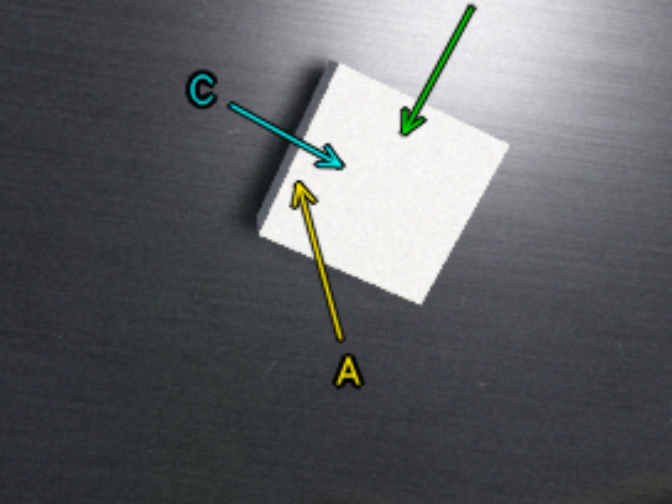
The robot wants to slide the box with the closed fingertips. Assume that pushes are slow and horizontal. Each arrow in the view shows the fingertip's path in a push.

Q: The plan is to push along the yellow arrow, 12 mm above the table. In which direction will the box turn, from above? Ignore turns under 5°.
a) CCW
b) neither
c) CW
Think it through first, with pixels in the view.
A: The push goes from (340, 338) to (298, 184).
In the view, it goes mostly up.
The center of mass is at (375, 183).
The push's line passes left of the center of mass.
Pushing up, left of the center of mass, turns it clockwise.
Answer: c
